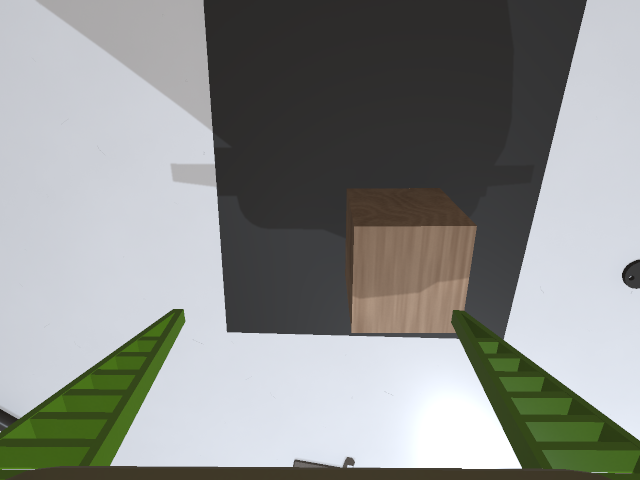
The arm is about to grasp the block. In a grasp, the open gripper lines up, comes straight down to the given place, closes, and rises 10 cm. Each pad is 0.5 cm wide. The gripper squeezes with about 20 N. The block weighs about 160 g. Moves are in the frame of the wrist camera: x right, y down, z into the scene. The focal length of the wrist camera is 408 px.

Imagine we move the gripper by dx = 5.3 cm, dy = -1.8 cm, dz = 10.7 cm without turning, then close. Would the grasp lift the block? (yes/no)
yes
